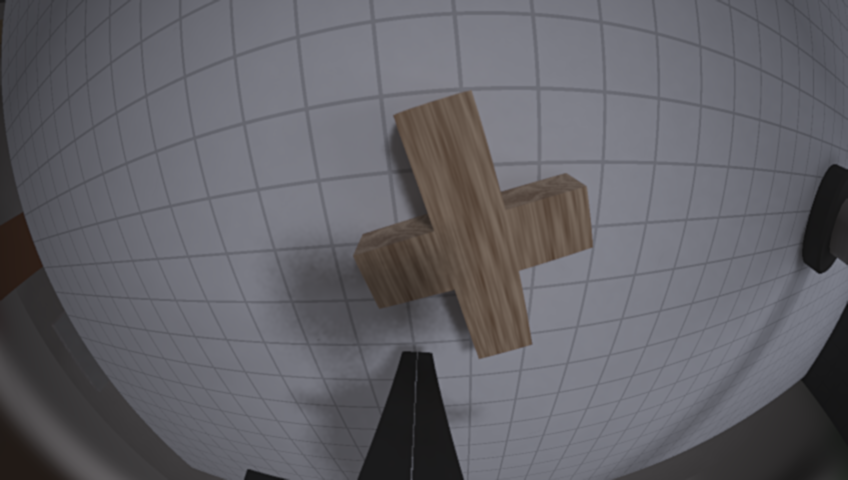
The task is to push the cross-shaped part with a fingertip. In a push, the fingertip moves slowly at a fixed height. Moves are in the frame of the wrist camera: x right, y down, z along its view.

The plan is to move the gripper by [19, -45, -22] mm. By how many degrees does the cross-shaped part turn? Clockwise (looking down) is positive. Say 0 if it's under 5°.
0

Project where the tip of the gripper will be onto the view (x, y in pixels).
[472, 251]

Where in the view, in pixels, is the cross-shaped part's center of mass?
[475, 240]

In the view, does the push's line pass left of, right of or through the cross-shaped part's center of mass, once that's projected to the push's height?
Through it
